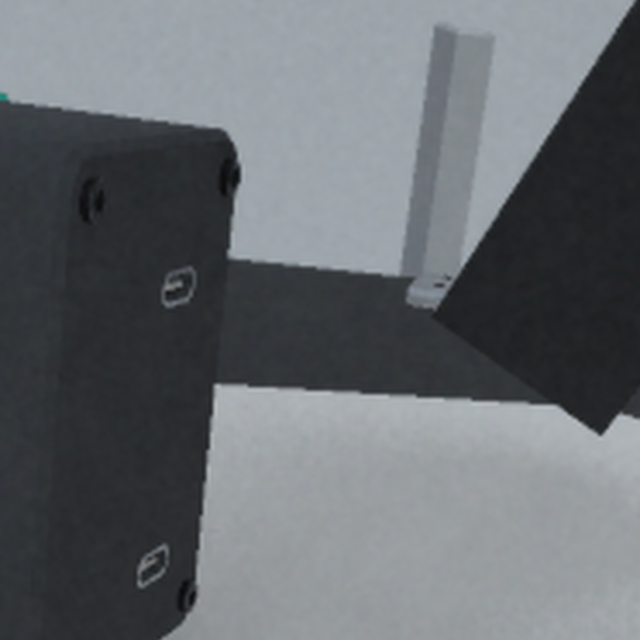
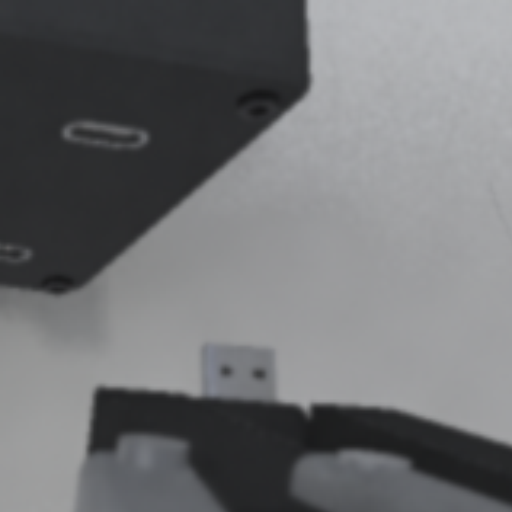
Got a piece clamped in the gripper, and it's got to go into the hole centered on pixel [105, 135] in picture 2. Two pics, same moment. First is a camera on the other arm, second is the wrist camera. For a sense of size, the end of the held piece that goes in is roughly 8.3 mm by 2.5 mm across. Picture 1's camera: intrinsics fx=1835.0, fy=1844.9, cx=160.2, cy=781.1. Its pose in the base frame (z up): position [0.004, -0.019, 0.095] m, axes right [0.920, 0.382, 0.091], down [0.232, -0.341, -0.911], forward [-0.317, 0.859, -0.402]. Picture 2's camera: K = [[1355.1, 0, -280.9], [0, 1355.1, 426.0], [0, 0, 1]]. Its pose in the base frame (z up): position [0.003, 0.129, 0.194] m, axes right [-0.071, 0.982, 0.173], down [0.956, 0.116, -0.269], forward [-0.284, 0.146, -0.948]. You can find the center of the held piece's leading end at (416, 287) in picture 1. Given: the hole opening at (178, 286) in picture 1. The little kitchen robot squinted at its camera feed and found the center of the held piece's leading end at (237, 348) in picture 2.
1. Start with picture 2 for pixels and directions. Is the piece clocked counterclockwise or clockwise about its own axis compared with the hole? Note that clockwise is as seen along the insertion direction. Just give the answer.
Counterclockwise
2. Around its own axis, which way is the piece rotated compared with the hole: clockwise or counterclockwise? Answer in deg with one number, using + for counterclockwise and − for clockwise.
+8
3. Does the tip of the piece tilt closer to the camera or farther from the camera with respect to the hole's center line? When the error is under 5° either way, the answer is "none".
none
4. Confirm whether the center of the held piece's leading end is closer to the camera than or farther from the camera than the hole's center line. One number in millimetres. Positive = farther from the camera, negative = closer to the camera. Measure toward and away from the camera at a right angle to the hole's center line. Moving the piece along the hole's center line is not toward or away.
+5.1
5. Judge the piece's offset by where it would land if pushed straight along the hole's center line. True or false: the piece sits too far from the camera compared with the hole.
True
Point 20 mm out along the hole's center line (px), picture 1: (335, 312)
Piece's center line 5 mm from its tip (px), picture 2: (239, 390)
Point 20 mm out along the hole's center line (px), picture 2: (107, 292)
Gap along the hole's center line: 25.5 mm
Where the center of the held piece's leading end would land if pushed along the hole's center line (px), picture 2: (229, 145)
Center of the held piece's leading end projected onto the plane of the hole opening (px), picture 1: (223, 258)
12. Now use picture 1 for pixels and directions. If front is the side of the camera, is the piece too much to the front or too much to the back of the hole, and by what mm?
Too much to the back, 14.1 mm.
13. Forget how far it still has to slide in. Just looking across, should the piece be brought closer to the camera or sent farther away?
closer
